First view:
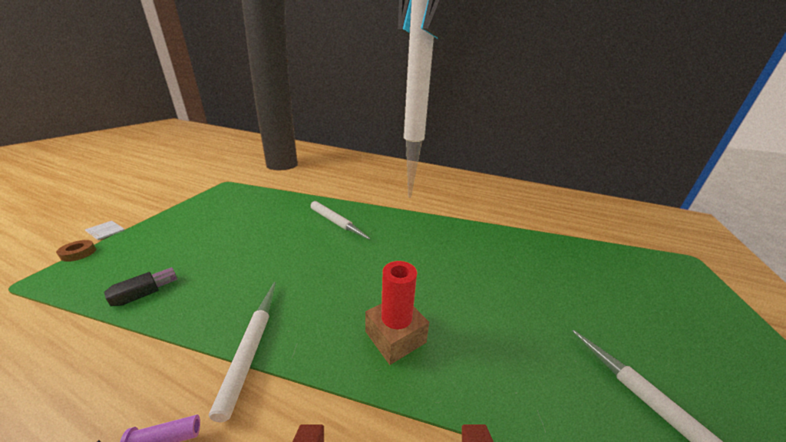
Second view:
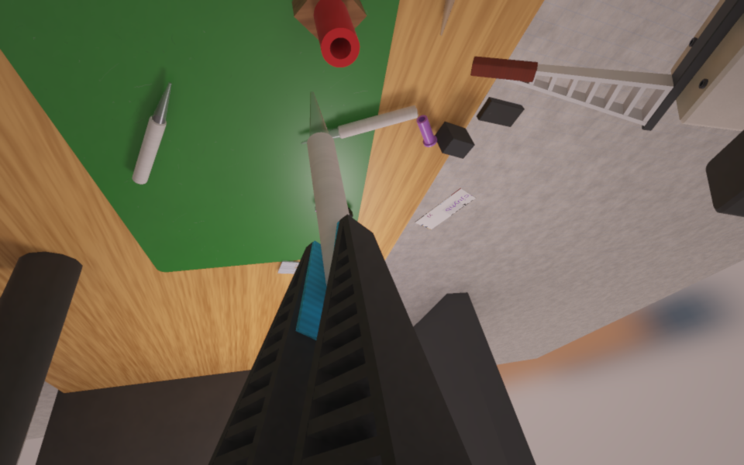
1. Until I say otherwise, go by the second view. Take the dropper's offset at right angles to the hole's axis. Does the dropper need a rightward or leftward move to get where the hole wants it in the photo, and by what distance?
Rightward, 19.9 mm
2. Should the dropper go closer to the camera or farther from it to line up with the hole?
Farther
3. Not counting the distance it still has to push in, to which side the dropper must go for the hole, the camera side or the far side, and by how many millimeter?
To the far side, 4.4 mm.
